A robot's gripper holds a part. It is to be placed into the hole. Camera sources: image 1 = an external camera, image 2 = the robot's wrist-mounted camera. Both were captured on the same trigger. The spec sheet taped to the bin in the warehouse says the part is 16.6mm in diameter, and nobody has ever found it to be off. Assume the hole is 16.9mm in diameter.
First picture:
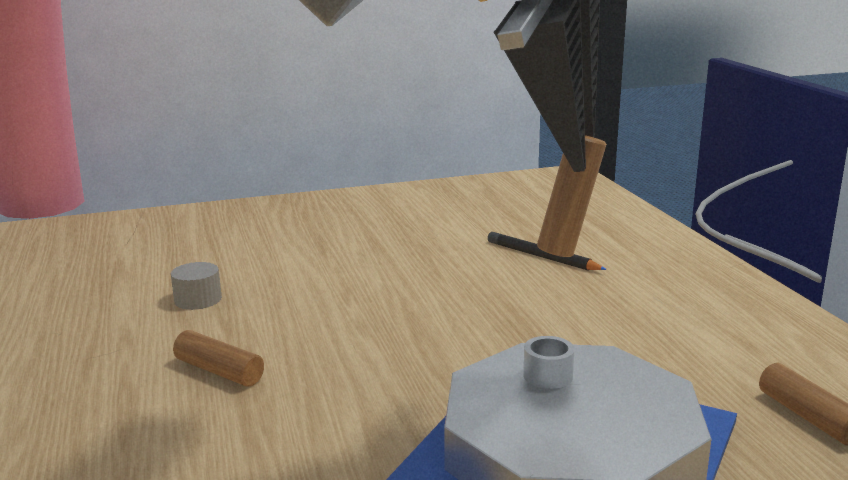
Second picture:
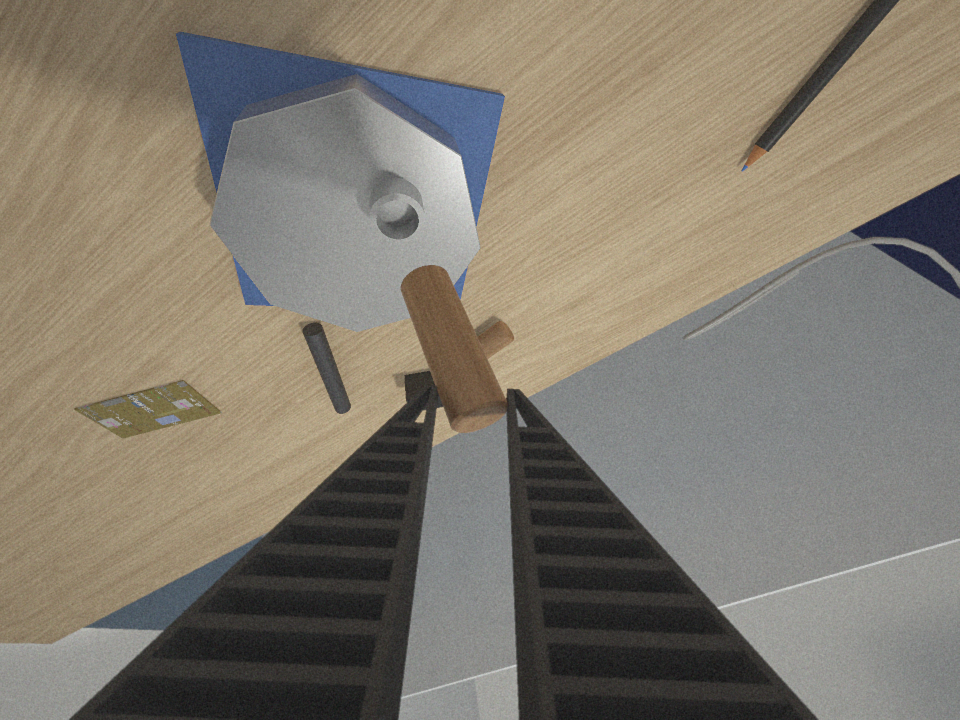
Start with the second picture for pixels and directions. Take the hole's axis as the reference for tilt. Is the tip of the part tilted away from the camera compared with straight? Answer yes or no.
no
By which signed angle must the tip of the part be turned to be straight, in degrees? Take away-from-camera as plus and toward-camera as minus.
+12°
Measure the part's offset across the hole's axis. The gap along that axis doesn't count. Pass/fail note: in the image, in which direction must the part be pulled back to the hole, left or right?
Left
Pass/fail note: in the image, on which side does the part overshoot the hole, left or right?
Right
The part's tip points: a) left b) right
a
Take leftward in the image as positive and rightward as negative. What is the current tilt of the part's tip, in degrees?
12°
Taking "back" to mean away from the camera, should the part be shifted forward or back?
back
